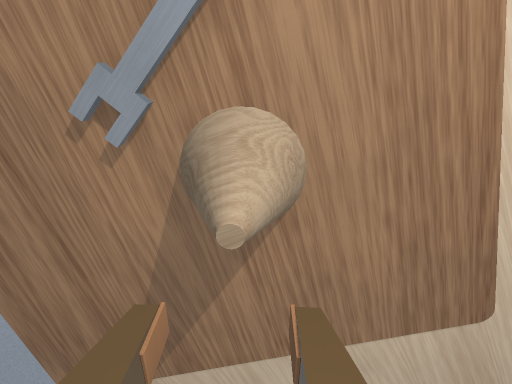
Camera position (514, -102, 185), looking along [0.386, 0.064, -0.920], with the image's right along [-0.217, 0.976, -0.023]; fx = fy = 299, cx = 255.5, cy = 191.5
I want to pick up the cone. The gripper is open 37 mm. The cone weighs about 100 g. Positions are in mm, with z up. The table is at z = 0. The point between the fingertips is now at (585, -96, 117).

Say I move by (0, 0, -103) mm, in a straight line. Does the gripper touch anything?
Yes.

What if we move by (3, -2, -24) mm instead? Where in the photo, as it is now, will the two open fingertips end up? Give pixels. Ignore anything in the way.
(180, 272) and (277, 273)

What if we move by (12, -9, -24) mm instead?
(160, 287) and (255, 289)

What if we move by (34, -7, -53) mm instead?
(176, 283) and (249, 284)

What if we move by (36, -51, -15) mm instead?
(37, 331) and (132, 333)

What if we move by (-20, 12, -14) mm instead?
(224, 245) and (339, 246)

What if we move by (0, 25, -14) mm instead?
(249, 299) and (355, 300)
